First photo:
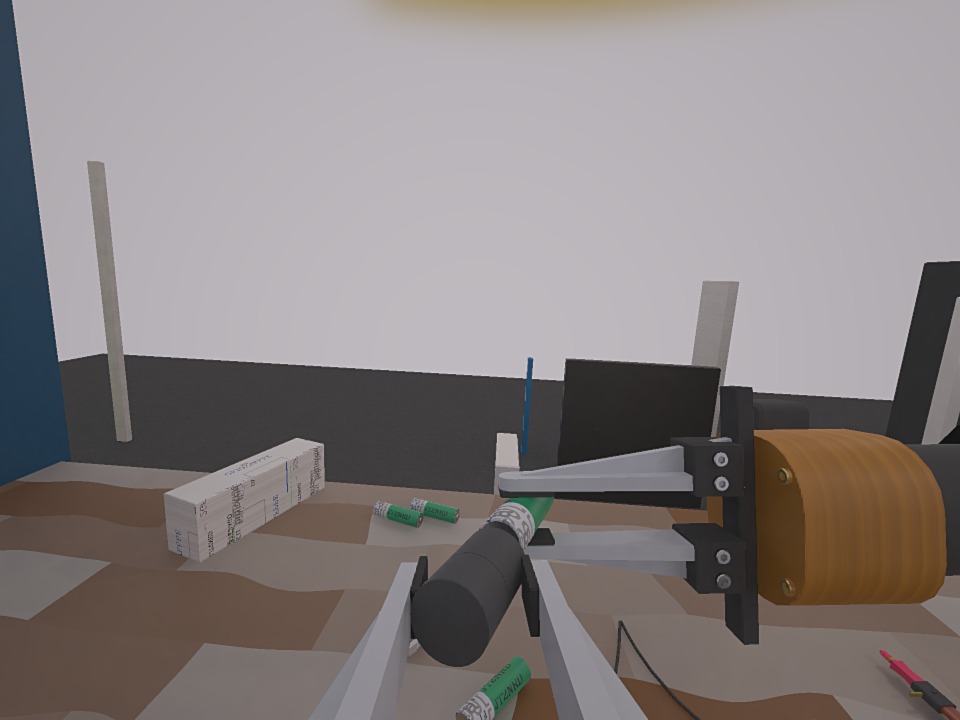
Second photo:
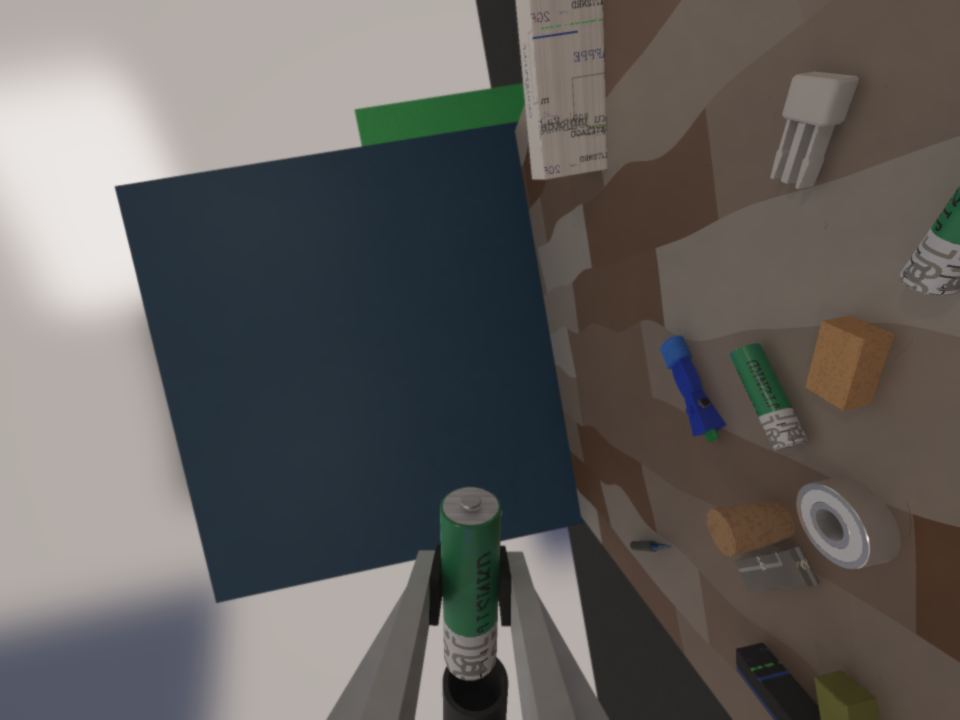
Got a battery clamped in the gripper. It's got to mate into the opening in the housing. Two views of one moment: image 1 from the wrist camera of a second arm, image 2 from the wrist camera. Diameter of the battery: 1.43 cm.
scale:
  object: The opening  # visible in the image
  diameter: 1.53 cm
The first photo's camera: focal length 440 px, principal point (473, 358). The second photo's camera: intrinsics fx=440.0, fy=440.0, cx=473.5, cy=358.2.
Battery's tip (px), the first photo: (498, 543)
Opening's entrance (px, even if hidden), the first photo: (494, 560)
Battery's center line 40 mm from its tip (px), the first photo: (530, 502)
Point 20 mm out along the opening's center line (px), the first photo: (514, 534)
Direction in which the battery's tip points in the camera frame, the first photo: [-0.36, 0.00, -0.93]
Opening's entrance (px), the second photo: (475, 680)
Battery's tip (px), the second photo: (470, 654)
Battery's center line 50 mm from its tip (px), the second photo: (470, 505)
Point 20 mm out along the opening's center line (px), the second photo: (476, 629)
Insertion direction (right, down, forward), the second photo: [-0.01, 0.93, 0.36]
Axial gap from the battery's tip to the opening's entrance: 8 mm
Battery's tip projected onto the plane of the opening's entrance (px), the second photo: (470, 675)
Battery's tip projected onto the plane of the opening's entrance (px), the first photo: (489, 554)

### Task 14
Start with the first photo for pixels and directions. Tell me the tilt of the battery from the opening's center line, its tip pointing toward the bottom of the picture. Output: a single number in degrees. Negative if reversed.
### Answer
0

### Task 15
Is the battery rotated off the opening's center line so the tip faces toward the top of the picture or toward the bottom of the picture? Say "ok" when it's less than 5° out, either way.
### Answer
ok

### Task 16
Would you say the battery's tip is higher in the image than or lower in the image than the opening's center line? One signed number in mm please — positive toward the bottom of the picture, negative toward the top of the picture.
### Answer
-1

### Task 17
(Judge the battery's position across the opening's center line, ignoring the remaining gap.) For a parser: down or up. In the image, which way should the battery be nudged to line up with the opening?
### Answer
down
